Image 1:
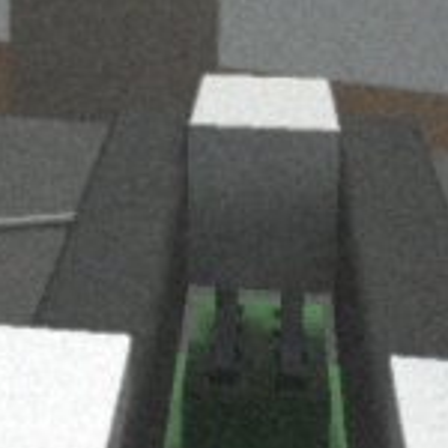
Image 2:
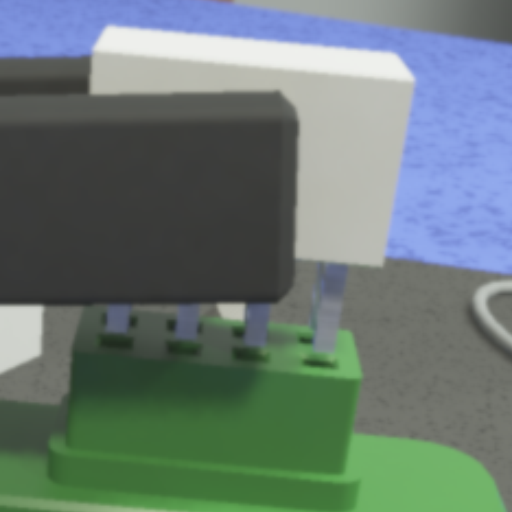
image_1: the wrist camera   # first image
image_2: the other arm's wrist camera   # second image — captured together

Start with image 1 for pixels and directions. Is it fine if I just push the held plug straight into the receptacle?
Yes. It's lined up and straight, so guide it straight in.
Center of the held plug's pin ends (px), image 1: (258, 330)
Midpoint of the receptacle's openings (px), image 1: (257, 342)
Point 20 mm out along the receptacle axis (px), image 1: (261, 193)
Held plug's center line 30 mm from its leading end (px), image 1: (264, 104)
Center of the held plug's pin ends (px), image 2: (220, 328)
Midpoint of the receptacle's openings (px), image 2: (216, 340)
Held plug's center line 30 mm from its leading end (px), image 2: (251, 57)
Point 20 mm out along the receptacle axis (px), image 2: (236, 167)
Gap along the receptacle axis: 1.6 mm
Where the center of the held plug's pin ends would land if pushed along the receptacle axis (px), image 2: (218, 341)
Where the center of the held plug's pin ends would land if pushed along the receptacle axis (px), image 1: (258, 342)
